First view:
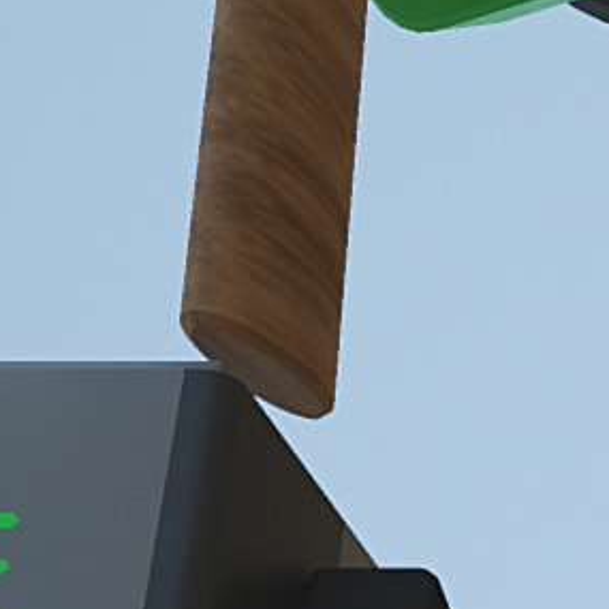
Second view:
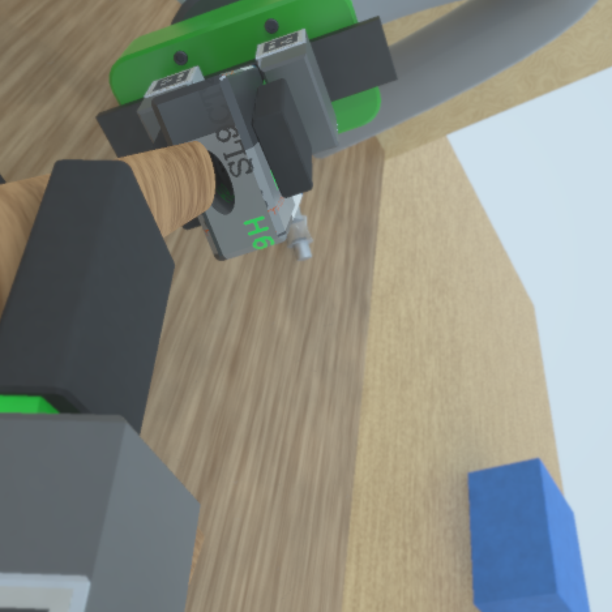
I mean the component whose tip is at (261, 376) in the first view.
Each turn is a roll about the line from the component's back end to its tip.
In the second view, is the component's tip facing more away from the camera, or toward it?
away
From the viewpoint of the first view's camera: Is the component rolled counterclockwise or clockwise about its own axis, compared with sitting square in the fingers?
clockwise
